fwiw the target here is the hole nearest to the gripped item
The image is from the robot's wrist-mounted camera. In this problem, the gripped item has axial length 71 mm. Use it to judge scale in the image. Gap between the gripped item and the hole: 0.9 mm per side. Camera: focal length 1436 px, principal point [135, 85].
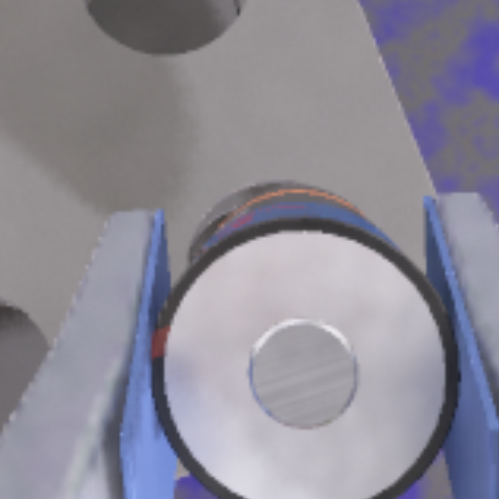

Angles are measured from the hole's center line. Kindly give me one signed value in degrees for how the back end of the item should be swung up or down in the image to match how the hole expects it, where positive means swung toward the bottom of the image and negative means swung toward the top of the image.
-9°

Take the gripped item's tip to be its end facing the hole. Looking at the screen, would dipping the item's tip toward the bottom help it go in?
Yes

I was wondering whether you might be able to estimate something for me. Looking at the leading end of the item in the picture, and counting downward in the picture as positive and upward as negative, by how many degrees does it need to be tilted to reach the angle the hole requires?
+9°

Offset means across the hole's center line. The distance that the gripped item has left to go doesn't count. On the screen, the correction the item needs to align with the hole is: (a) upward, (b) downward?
(a) upward

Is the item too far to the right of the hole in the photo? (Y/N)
Y

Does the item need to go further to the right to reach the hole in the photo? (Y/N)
N

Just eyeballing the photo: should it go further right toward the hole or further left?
It should go further left.

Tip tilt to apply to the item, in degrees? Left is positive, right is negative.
+6°

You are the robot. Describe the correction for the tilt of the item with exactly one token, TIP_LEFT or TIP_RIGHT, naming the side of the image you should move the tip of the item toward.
TIP_LEFT
